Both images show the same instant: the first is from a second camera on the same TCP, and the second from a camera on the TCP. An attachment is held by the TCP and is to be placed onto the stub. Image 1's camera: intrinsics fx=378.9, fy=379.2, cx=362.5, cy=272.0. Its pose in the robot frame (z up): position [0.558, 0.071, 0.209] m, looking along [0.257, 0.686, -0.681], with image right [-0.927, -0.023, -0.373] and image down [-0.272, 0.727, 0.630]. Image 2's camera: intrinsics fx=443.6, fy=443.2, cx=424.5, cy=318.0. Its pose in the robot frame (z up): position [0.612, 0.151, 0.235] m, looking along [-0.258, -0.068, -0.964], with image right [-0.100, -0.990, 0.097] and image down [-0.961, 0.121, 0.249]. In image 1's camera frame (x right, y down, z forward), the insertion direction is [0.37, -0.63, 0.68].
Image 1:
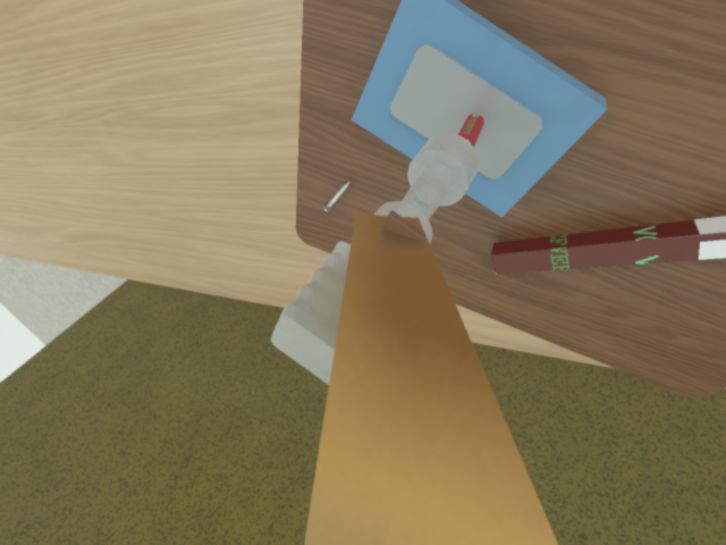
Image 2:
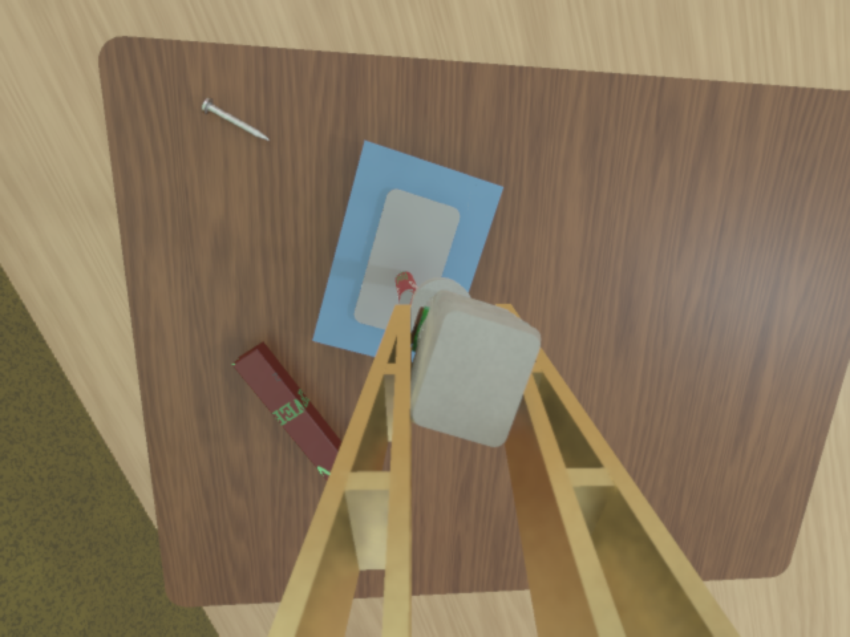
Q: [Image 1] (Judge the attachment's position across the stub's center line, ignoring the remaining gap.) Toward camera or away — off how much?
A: 9.2 mm toward the camera.
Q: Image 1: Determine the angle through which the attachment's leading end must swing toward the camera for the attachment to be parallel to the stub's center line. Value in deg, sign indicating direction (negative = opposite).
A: -4
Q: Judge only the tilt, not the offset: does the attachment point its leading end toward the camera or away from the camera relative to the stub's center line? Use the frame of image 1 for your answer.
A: Toward
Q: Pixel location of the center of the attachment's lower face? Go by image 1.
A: (449, 161)
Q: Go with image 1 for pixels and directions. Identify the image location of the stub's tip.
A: (450, 172)
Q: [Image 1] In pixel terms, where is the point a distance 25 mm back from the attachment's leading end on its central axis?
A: (423, 198)
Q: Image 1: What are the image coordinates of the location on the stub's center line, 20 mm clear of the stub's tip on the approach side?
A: (438, 197)
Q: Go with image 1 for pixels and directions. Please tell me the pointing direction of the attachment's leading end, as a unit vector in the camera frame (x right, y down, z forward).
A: [0.46, -0.64, 0.61]
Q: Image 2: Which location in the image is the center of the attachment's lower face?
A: (439, 305)
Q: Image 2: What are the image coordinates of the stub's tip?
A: (411, 303)
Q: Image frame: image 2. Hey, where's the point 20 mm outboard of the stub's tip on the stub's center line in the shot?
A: (415, 315)
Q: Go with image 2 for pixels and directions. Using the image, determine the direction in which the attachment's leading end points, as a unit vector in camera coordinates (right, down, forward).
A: [-0.03, -0.16, 0.99]
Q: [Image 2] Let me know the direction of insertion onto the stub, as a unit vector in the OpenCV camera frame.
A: [-0.10, -0.25, 0.96]
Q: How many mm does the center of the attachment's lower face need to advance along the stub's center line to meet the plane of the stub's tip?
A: 10.5 mm
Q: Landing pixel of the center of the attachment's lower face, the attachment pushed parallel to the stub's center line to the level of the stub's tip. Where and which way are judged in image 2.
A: (436, 299)
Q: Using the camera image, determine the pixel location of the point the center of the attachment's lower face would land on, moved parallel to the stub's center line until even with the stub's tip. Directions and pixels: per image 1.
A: (455, 149)
